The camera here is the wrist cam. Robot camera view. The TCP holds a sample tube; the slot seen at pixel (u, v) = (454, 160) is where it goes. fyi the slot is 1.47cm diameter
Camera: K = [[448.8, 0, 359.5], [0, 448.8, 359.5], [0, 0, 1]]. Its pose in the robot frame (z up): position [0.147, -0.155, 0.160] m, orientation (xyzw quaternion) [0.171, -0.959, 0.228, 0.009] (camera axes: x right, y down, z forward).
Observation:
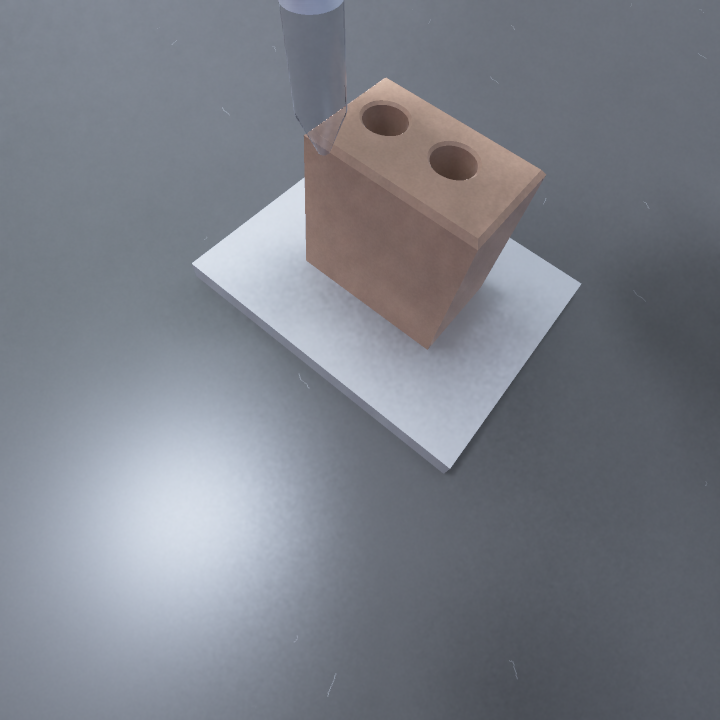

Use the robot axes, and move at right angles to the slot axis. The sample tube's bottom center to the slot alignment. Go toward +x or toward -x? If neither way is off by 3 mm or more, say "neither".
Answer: -x
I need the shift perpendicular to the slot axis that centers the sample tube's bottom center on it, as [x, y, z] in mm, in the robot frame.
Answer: [-33.6, -20.1, 0.0]
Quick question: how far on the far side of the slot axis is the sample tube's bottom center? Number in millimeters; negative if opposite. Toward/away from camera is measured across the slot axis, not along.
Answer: -14.2
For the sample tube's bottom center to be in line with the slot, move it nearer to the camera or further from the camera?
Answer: further
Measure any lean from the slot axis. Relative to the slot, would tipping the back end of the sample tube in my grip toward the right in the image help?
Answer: Yes
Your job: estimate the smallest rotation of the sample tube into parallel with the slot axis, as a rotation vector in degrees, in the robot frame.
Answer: [1, -5, 0]
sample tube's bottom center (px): (324, 151)
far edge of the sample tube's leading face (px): (325, 147)
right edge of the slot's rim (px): (478, 164)
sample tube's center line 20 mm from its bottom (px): (317, 75)
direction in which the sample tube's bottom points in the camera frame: [0.00, 0.45, 0.90]
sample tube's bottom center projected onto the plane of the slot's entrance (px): (323, 169)
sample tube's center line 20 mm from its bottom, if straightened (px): (326, 76)
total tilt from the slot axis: 5°
